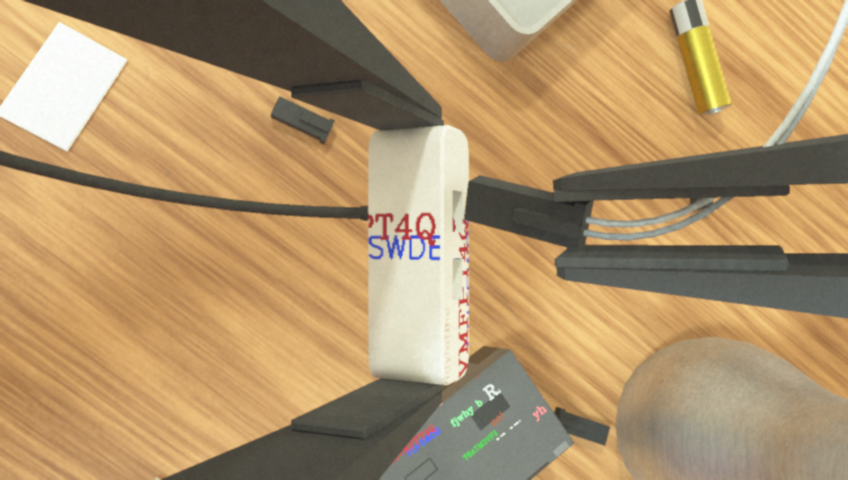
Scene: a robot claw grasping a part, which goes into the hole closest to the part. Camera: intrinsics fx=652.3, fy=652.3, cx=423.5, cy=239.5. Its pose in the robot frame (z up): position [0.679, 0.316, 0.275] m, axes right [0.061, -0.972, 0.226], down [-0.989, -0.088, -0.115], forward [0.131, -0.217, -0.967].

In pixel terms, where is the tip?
[470, 197]
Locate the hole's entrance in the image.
[457, 211]
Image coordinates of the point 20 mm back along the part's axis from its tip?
[569, 222]
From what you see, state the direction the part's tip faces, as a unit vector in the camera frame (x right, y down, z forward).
[-0.87, -0.26, 0.42]
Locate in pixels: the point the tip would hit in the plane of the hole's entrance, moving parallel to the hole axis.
[455, 197]
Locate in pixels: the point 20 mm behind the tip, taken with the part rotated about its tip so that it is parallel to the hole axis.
[573, 194]
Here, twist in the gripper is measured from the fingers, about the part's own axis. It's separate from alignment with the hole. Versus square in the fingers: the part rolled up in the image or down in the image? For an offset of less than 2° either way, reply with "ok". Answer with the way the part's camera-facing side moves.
Down
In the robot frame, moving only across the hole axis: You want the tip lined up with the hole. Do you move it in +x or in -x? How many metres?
-x, 0.0025 m
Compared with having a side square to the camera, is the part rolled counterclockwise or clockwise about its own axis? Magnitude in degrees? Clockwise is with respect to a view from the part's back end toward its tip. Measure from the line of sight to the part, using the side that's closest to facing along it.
Counterclockwise, 20.1°
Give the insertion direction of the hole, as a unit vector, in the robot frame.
[0.00, 0.79, -0.61]
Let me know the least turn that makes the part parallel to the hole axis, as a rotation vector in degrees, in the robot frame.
[-1, 9, 12]
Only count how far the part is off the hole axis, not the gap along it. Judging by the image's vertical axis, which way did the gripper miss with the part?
Up
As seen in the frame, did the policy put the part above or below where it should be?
Above
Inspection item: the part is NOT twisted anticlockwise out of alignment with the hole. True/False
False
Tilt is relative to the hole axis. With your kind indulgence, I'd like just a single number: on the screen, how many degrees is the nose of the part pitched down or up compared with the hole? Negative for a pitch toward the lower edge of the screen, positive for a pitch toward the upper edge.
+14.7°
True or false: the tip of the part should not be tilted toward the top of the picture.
True
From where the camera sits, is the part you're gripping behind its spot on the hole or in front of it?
In front
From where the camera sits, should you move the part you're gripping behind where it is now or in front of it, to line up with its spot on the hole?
Behind
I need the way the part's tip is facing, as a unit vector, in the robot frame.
[0.25, 0.78, -0.57]
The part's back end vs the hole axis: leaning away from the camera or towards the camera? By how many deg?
Towards, 1.6°
